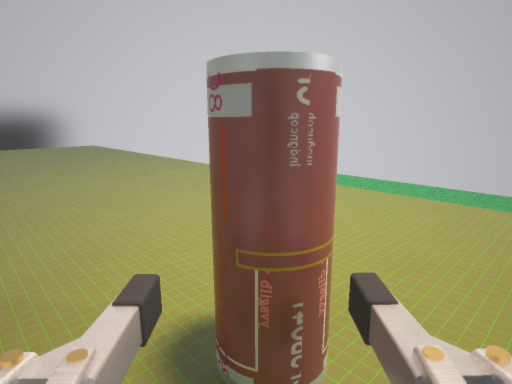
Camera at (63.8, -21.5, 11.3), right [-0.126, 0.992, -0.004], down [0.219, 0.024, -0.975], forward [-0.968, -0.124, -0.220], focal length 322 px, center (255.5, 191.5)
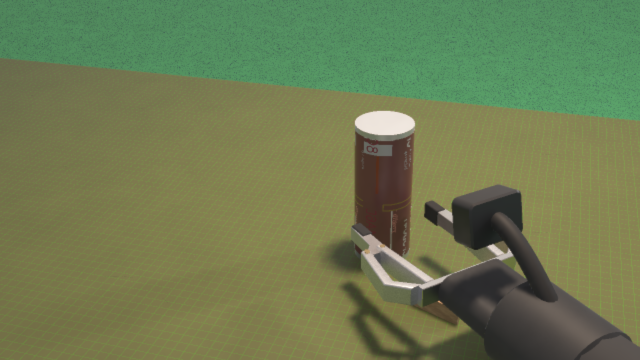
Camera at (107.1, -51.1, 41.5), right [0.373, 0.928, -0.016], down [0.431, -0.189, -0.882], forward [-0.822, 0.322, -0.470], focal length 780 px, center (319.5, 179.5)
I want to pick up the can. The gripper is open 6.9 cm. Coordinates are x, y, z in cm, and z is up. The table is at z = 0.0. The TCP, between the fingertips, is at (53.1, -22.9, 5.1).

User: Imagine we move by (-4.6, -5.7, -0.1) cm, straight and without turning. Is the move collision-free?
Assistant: No.
